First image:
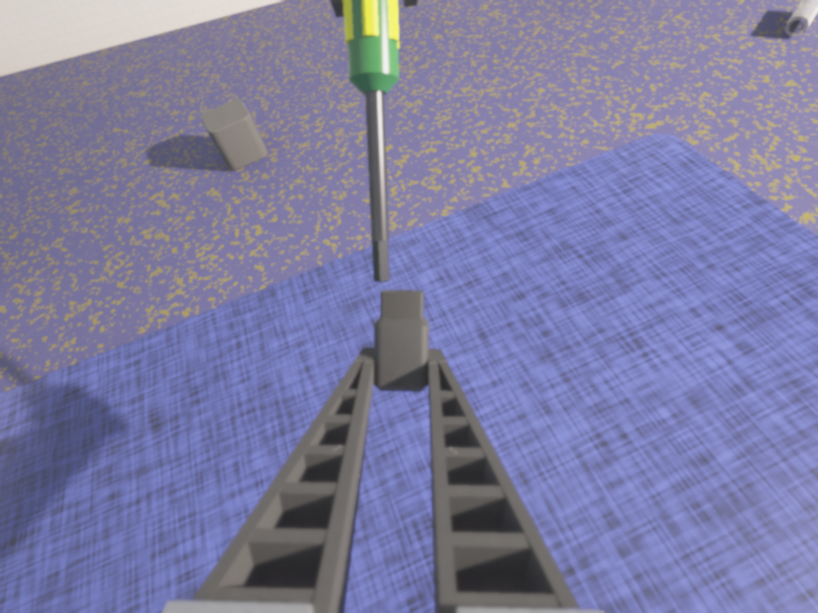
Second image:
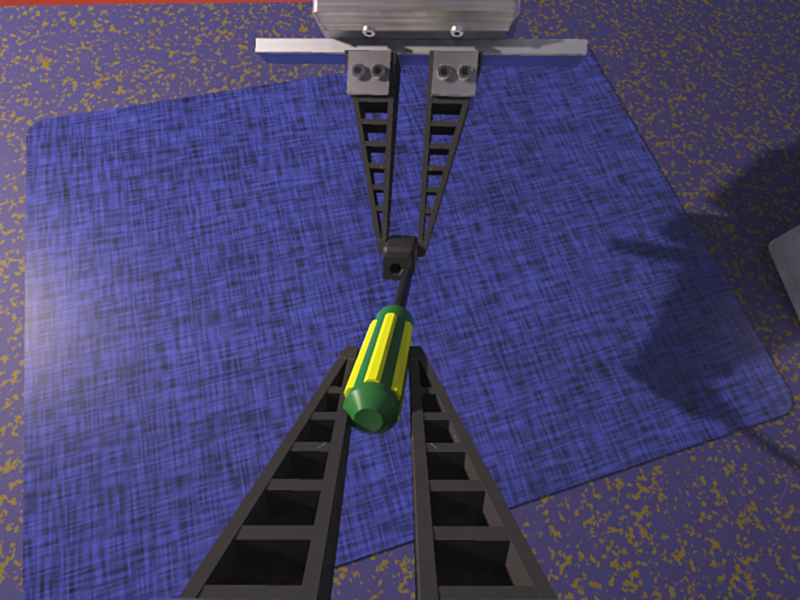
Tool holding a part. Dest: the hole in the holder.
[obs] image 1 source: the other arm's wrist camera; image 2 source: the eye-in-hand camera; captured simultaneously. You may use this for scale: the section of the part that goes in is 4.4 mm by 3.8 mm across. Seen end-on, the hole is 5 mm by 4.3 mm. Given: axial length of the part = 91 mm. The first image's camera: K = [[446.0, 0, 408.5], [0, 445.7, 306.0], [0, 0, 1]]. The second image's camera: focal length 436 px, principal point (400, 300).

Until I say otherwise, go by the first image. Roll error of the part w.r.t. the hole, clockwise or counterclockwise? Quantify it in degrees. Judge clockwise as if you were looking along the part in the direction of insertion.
counterclockwise, 24°

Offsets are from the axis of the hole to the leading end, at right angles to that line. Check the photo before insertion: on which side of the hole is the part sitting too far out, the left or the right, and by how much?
The left, 5.0 mm

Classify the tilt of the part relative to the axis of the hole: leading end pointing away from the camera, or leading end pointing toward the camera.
away

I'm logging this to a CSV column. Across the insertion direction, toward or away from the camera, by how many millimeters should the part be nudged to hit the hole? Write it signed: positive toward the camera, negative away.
0.7

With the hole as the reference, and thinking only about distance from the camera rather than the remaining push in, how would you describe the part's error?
Further from the camera than the target

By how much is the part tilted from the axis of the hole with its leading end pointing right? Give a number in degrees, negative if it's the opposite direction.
3

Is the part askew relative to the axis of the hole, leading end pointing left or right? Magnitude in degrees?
right, 3°
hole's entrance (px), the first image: (402, 290)
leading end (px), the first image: (382, 281)
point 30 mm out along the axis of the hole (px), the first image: (403, 165)
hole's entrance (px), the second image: (395, 269)
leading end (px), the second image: (407, 273)
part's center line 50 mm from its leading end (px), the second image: (392, 328)
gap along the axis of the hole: 2.3 mm
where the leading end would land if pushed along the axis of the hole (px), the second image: (408, 271)
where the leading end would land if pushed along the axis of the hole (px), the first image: (381, 290)
